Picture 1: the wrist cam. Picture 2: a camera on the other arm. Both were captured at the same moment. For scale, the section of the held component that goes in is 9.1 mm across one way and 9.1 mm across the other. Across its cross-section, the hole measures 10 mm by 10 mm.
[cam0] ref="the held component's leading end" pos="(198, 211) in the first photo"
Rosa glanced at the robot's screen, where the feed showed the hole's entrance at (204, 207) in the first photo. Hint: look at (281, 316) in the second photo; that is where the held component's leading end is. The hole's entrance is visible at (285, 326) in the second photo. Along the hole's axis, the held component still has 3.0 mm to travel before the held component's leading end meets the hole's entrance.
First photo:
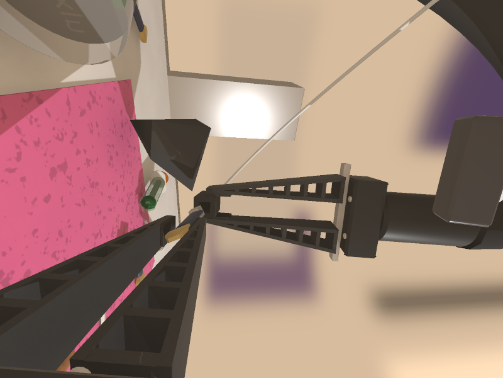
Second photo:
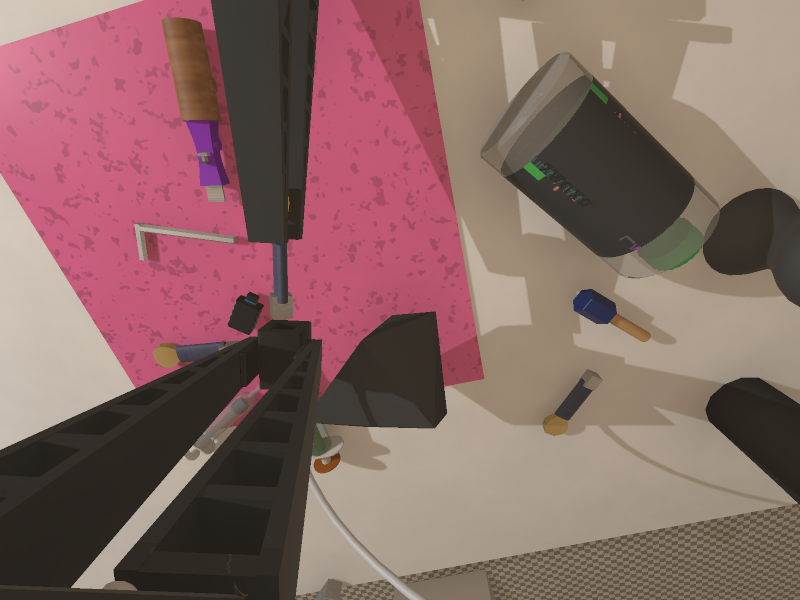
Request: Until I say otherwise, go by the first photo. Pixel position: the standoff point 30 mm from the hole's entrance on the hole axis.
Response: (195, 217)
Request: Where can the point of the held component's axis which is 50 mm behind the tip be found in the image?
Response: (180, 231)
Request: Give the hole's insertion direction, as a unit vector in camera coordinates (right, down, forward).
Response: [0.05, -0.19, 0.98]
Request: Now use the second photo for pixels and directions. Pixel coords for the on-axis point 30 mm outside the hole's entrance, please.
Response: (284, 261)
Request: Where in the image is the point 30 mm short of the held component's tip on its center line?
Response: (279, 253)
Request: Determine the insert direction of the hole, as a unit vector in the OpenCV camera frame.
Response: [-0.05, 0.97, 0.22]
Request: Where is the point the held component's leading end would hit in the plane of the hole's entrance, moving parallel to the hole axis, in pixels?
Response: (281, 322)
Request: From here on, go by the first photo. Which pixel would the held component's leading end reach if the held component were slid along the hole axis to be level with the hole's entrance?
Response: (199, 210)
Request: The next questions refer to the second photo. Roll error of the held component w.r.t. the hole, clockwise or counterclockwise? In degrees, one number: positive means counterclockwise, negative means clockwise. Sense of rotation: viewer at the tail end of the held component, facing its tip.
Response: 26
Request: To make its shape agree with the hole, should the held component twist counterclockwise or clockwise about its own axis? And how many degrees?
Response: Clockwise, 26 degrees
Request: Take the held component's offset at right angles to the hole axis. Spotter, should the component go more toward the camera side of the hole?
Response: Yes
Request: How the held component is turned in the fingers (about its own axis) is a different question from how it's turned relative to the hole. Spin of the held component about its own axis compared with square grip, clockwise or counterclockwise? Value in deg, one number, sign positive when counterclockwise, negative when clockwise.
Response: 26
